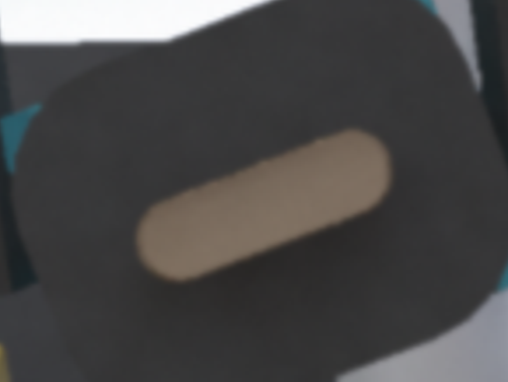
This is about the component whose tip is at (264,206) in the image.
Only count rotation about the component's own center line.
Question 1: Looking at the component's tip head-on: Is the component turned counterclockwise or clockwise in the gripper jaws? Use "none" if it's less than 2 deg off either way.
counterclockwise
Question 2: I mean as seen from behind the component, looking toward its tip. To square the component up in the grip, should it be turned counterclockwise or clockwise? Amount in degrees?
counterclockwise, 13 deg
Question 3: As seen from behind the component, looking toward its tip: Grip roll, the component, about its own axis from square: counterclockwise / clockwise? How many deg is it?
clockwise, 13 deg
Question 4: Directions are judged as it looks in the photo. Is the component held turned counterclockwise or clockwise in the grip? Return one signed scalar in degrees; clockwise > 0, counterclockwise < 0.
-13
